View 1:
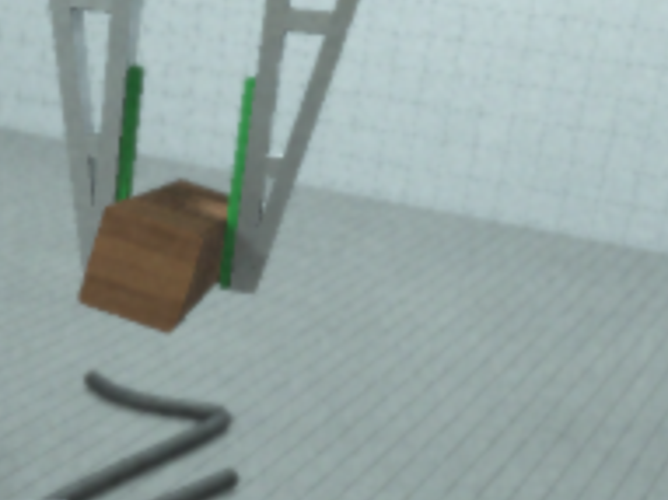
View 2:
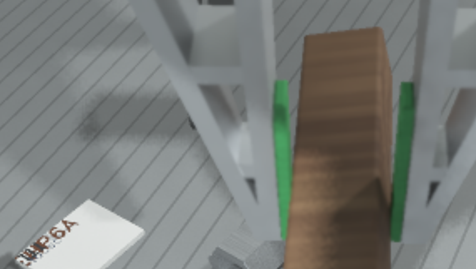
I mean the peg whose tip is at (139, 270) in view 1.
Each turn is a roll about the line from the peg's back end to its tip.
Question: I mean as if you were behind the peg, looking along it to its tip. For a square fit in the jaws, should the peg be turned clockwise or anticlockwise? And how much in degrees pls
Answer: 11 degrees clockwise
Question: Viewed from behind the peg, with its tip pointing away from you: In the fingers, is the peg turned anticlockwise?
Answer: yes
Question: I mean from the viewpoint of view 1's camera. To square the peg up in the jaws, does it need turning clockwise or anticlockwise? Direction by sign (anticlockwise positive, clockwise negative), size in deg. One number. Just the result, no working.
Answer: 11
